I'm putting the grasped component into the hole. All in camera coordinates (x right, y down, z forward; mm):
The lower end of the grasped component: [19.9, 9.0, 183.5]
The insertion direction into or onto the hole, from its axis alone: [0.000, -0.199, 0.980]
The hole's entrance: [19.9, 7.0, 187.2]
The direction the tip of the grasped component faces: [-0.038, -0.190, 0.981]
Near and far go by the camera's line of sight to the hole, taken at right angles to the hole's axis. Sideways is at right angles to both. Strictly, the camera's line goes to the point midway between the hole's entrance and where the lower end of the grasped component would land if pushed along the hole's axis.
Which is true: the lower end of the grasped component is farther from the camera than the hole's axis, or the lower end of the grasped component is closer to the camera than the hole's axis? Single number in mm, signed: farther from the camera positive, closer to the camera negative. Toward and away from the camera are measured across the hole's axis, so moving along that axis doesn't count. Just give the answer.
1

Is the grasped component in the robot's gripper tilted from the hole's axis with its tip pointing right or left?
Left

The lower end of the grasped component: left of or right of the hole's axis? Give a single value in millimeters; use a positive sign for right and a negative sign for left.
0
